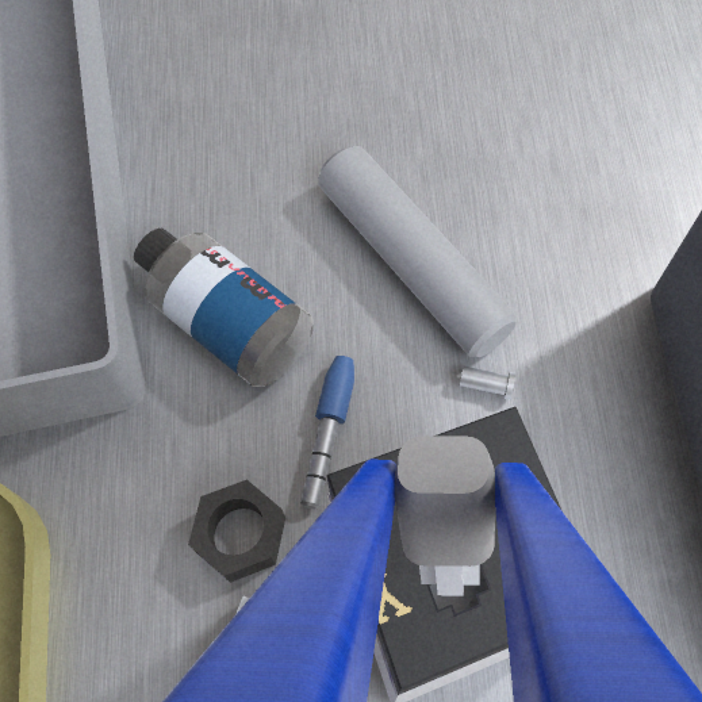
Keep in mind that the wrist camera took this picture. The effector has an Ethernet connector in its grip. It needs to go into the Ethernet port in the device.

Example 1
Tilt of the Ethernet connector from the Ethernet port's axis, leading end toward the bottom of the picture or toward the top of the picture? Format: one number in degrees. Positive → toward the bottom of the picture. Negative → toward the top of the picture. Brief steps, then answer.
Leading end at (451, 569)
30 mm back along its center line: (445, 498)
If it were straight, that would be at (463, 540)
The difference has a component of 42.7 px toward the top of the picture
At about 5.78 px/mm, that's 42.7 / 5.78 = 7.4 mm
Its rear end leans asin(7.4 / 30) = 14° that way, so its leading end points toward the bottom of the picture
=> 14

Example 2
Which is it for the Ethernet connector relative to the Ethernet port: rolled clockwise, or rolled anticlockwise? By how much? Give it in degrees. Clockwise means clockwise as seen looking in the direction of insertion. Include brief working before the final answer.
Across its leading end, its midline runs from (422, 569) to (479, 569)
Matched to the Ethernet port, that would run from (424, 580) to (477, 558)
So it's rolled about 23° clockwise
=> clockwise, 23°

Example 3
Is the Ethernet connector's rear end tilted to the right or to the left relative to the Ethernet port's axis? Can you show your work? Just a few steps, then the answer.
Leading end at (451, 569)
30 mm back along its center line: (445, 498)
If it were straight, that would be at (463, 540)
The difference has a component of 17.2 px to the left
At about 5.69 px/mm, that's 17.2 / 5.69 = 3.0 mm
Its rear end leans asin(3.0 / 30) = 6° that way, so its leading end points to the right
=> left

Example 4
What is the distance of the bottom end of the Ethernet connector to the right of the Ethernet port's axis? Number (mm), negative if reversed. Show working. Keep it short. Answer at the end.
Leading end at (451, 569), Ethernet port at (457, 583)
Gap along the axis ≈ 25.1 mm
Pushed straight in, it lands at (443, 587)
Its miss has a component of 14.7 px to the left
Scale that way ≈ 4.4 px/mm
Offset = 14.7 / 4.4 = 3.3 mm
=> -3.3

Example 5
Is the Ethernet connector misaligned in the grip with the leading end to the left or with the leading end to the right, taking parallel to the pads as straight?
right

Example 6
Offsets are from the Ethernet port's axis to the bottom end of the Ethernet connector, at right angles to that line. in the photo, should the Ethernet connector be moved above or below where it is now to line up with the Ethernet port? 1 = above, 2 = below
1

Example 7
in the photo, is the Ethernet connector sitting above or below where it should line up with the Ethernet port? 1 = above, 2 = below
2

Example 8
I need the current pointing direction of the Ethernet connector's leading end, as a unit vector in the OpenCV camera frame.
[0.03, 0.66, 0.75]

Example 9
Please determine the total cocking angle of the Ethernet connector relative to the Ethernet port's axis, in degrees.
15°
